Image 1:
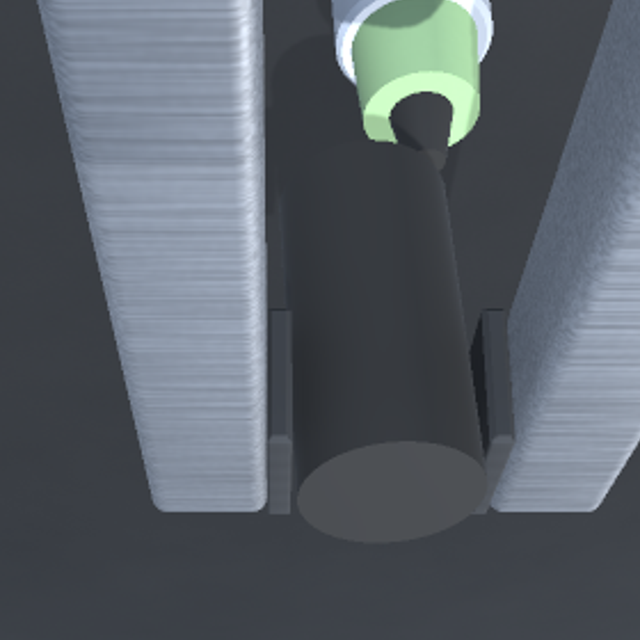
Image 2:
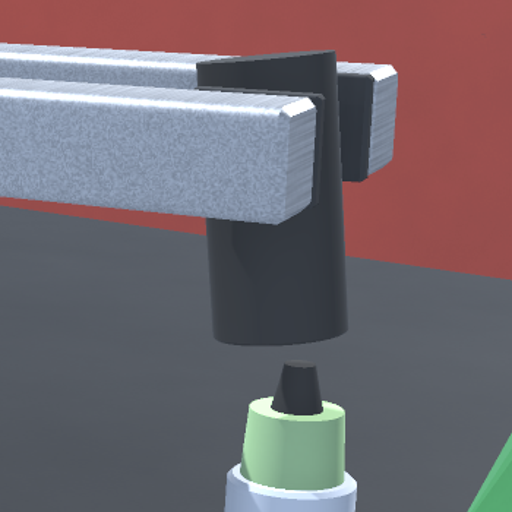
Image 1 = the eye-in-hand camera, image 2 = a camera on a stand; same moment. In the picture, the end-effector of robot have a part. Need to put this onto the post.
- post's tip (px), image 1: (426, 162)
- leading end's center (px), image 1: (361, 203)
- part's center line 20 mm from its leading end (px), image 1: (379, 372)
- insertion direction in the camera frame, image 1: [-0.04, -0.95, 0.32]
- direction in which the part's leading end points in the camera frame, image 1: [-0.05, -0.90, 0.44]
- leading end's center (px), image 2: (280, 334)
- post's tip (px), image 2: (300, 363)
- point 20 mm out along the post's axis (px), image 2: (312, 202)
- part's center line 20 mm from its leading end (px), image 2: (271, 166)
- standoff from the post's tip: 5.0 mm
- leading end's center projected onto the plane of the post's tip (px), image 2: (277, 374)
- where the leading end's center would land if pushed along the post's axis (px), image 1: (358, 161)

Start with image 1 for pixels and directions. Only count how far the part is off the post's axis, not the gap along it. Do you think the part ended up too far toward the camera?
Yes

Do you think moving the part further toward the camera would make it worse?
Yes

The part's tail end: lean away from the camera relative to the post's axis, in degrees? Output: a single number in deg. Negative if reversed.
-7

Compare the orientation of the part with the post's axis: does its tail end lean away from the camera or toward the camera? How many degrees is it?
toward, 7 deg

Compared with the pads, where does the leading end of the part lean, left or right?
left

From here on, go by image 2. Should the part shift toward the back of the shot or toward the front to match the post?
Toward the back

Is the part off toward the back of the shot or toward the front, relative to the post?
Toward the front

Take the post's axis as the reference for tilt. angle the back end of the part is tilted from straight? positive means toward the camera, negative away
-2°

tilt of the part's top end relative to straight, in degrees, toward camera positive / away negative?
-2°
